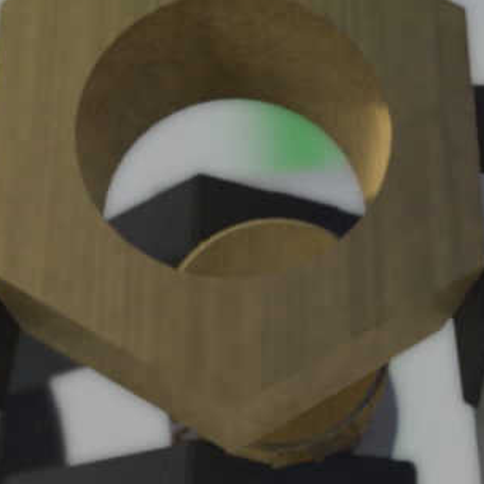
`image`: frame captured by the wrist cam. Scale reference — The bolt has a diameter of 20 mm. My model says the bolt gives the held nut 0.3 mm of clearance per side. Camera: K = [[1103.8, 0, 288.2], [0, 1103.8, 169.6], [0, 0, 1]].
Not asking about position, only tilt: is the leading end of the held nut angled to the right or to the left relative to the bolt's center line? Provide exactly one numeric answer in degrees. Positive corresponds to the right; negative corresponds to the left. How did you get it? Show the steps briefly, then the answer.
Leading end at (235, 216)
10 mm back along its center line: (234, 168)
If it were straight, that would be at (227, 171)
The difference has a component of 7.2 px to the right
At about 14.05 px/mm, that's 7.2 / 14.05 = 0.5 mm
Its tail end leans asin(0.5 / 10) = 3° that way, so its leading end points to the left
=> -3

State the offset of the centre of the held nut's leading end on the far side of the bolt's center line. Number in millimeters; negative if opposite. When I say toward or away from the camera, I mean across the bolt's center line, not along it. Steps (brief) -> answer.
Leading end at (235, 216), bolt at (274, 328)
Gap along the axis ≈ 4.9 mm
Pushed straight on, it lands at (238, 235)
Its miss has a component of 96.9 px further from the camera
Scale that way ≈ 11.73 px/mm
Offset = 96.9 / 11.73 = 8.3 mm
=> 8.3

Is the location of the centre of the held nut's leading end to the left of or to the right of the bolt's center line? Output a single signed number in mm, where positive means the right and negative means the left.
-1.9
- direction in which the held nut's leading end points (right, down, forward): [-0.04, 0.39, 0.92]
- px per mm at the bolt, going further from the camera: 12.1
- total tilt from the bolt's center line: 3°
